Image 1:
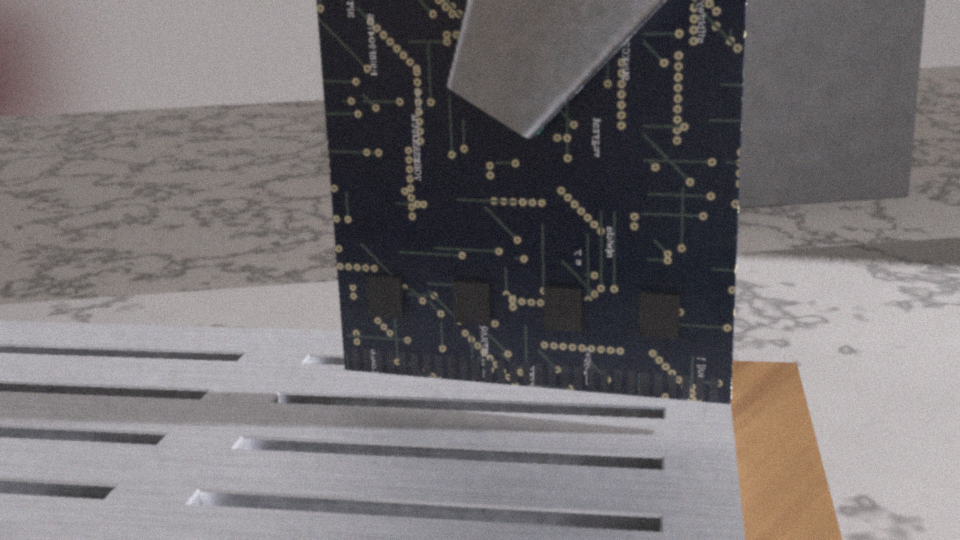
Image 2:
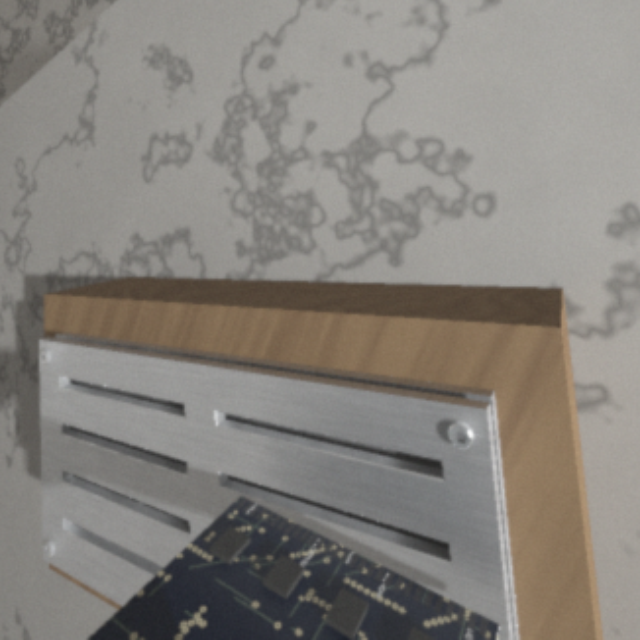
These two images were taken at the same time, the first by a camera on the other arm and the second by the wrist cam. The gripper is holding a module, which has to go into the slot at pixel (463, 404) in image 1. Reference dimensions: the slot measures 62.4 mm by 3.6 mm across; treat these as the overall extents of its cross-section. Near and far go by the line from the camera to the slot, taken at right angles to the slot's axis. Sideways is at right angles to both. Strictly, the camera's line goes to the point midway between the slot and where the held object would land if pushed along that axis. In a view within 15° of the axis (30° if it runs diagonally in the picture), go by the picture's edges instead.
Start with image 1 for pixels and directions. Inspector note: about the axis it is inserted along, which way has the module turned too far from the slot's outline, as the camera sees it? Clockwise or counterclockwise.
clockwise

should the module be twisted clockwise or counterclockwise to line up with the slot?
counterclockwise

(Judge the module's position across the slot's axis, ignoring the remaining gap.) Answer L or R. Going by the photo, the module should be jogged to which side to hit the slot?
L

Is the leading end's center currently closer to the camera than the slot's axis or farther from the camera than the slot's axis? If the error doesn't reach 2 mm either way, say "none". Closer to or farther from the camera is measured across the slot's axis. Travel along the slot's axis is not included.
Closer

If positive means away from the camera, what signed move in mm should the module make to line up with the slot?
+4.4 mm

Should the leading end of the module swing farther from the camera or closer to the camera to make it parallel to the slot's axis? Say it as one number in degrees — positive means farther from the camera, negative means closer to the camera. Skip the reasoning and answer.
0

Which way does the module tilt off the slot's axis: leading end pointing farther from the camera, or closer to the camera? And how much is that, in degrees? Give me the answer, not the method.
0°
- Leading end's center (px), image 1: x=529, y=384
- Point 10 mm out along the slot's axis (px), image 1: x=461, y=345
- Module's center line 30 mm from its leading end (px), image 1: x=524, y=193
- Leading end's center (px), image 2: x=350, y=552
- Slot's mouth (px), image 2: x=317, y=511
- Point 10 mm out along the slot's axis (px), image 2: x=294, y=541
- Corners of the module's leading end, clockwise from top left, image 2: x=244, y=496, x=493, y=620, x=493, y=629, x=244, y=503
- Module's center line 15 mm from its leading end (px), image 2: x=314, y=611
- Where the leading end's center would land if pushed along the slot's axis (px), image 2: x=359, y=536
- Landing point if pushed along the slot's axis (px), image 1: x=529, y=414

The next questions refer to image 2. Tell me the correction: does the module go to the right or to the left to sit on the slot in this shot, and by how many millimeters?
To the left, 10.3 millimeters
